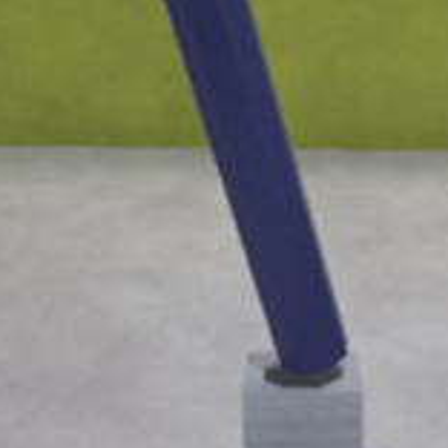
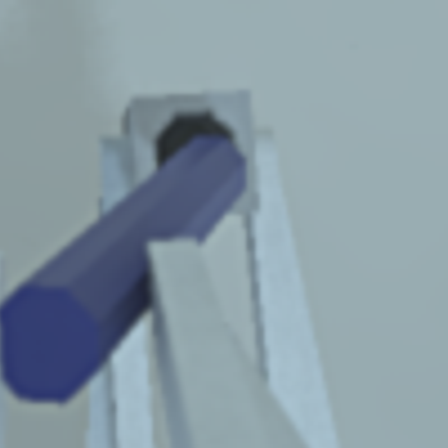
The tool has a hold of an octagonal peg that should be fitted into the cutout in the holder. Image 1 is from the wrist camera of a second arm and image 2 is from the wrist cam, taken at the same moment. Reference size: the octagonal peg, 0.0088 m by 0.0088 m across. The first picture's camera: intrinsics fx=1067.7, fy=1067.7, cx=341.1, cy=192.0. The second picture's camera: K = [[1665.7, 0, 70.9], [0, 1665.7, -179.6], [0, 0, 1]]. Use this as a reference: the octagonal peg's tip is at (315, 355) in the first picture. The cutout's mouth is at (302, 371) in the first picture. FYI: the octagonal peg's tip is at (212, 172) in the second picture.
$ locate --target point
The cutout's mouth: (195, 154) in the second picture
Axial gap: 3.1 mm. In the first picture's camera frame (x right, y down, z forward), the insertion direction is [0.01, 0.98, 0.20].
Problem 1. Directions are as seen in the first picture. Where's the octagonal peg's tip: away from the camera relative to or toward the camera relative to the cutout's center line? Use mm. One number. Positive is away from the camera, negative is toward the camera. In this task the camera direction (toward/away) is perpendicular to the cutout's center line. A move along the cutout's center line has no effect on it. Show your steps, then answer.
Tip at (315, 355), cutout at (302, 371)
Gap along the axis ≈ 3.1 mm
Pushed straight in, it lands at (315, 378)
Its miss has a component of 6.9 px toward the camera
Scale that way ≈ 2.81 px/mm
Offset = 6.9 / 2.81 = 2.5 mm
Answer: -2.5
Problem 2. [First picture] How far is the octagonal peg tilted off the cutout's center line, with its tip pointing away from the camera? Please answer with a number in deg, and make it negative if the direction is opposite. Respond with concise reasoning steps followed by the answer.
If it were straight, the octagonal peg would be seen about 70° from end-on
It's seen about 60° from end-on
Its rear end leans 70 - 60 = 10° toward the camera, so its tip points away from the camera
Answer: +10
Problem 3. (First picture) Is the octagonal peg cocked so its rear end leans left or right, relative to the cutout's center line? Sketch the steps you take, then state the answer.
Tip at (315, 355)
30 mm back along its center line: (251, 145)
If it were straight, that would be at (312, 126)
The difference has a component of 60.0 px left
At about 8.2 px/mm, that's 60.0 / 8.2 = 7.3 mm
Its rear end leans asin(7.3 / 30) = 14° that way, so its tip points right
Answer: Left
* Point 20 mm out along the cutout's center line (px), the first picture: (299, 225)
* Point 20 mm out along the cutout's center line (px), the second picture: (207, 146)
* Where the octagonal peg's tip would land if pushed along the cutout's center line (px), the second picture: (210, 172)
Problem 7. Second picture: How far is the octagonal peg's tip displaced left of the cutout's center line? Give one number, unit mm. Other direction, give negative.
-1.8
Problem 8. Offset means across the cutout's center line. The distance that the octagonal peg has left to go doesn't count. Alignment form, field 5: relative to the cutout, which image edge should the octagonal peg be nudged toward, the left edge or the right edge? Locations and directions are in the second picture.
Left edge
